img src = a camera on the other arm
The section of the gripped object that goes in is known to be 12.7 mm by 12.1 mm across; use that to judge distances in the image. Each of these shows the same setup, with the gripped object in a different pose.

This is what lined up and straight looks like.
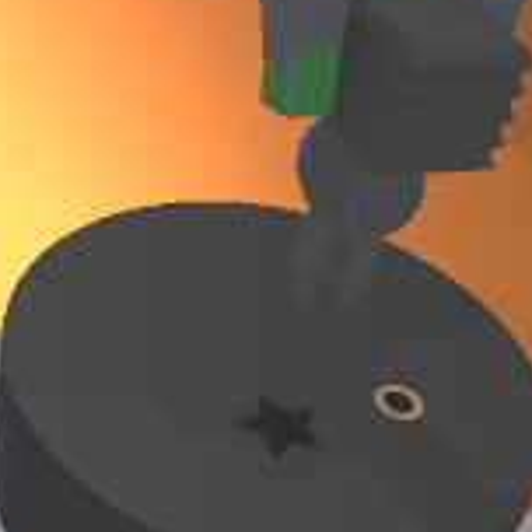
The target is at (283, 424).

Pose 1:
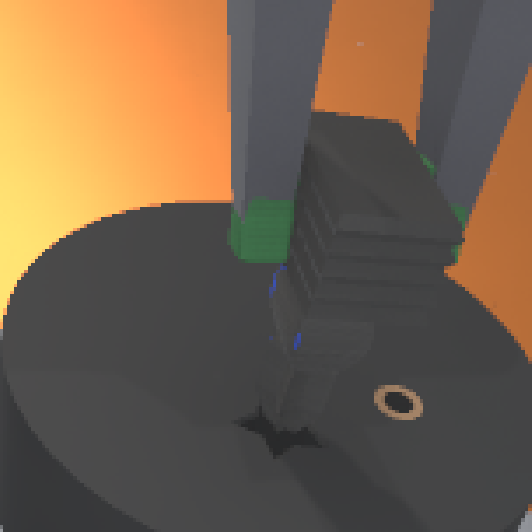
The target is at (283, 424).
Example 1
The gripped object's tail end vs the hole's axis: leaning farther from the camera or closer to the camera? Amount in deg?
Farther, 1°
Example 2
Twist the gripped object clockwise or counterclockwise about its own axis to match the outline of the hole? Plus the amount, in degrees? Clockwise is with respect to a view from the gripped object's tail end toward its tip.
Counterclockwise, 14°
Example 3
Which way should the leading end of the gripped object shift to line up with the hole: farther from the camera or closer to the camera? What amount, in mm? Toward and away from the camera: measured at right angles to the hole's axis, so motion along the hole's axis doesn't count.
Closer, 0.1 mm
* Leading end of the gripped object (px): (282, 422)
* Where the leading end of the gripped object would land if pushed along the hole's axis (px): (282, 423)

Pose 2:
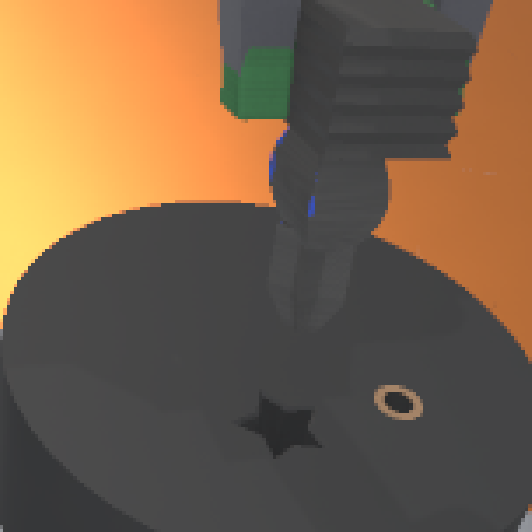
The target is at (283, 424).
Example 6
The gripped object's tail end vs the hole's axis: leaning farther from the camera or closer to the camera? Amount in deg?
Farther, 7°
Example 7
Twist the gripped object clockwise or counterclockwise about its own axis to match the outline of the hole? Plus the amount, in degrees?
Counterclockwise, 6°
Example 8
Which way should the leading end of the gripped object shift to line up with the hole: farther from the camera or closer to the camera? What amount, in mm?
Farther, 2.4 mm
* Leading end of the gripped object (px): (301, 324)
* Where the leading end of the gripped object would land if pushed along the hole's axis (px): (270, 429)

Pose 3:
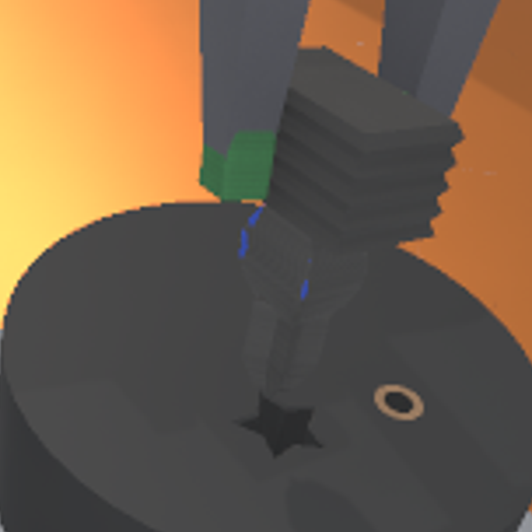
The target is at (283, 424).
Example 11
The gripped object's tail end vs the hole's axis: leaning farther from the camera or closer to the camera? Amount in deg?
Farther, 6°
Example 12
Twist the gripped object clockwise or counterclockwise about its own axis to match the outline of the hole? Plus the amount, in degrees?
Clockwise, 10°
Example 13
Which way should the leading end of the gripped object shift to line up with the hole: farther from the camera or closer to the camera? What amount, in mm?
Farther, 4.5 mm
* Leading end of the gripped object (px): (271, 387)
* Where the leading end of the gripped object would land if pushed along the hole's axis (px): (257, 434)

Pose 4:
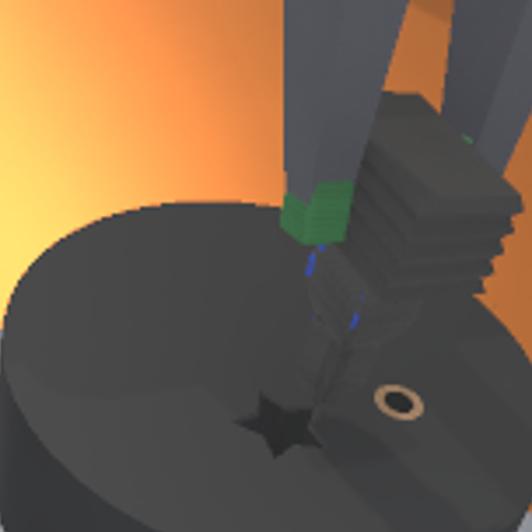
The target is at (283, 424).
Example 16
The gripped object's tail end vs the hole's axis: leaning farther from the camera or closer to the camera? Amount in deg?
Farther, 1°
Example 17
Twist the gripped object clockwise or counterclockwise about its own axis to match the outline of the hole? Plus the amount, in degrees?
0°
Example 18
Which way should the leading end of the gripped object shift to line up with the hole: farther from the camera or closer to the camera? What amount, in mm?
Closer, 6.8 mm
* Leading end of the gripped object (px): (319, 396)
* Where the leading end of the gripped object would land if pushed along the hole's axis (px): (315, 409)

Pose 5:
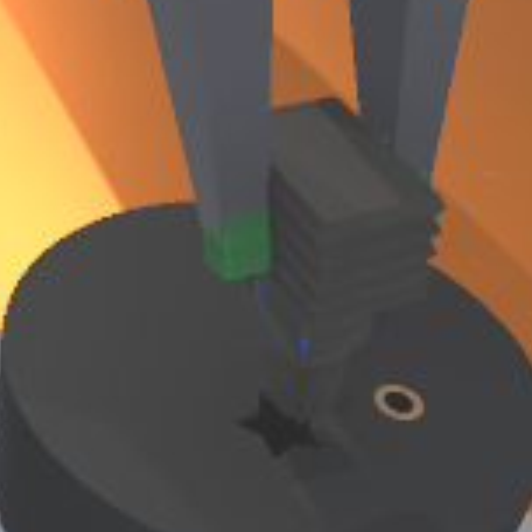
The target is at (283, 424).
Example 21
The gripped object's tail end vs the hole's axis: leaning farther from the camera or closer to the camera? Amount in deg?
Closer, 4°
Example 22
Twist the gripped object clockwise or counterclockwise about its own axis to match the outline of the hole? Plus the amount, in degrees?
Clockwise, 1°
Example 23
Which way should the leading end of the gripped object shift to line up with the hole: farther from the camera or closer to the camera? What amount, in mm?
Closer, 1.4 mm
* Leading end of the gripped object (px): (301, 413)
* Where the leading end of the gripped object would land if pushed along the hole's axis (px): (298, 423)

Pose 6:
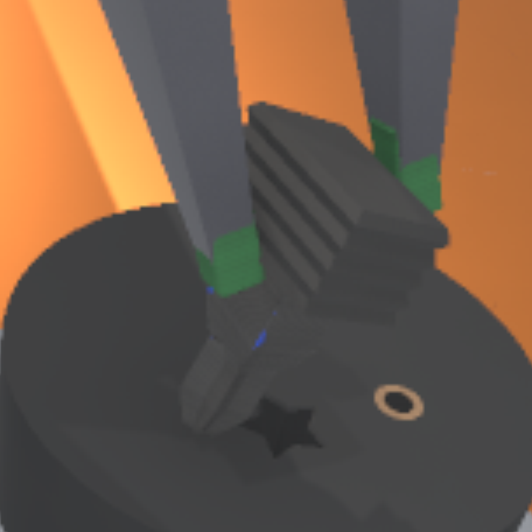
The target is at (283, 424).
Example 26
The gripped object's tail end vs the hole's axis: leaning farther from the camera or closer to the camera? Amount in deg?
Farther, 11°
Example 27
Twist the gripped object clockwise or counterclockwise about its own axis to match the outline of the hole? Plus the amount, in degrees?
Clockwise, 3°
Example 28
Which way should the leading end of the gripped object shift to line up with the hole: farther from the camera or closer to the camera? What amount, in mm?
Farther, 7.4 mm
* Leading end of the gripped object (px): (198, 425)
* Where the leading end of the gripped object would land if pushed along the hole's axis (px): (197, 430)

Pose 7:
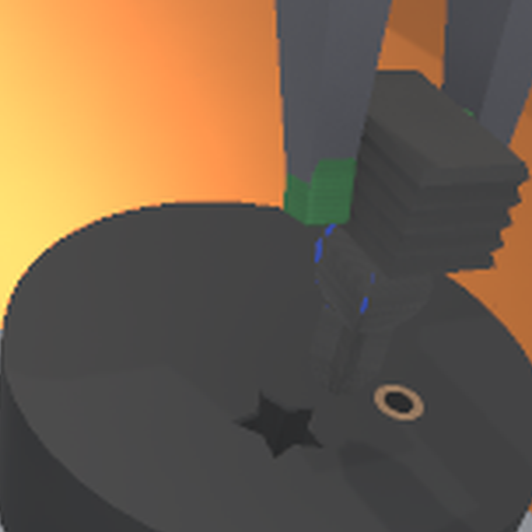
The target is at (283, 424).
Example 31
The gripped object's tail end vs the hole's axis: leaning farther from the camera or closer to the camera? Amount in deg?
Farther, 2°
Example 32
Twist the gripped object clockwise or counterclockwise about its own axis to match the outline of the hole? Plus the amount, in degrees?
0°
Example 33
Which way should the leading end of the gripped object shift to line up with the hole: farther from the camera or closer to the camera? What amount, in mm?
Closer, 5.6 mm
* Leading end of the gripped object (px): (335, 387)
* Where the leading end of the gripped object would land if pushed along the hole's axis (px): (325, 416)
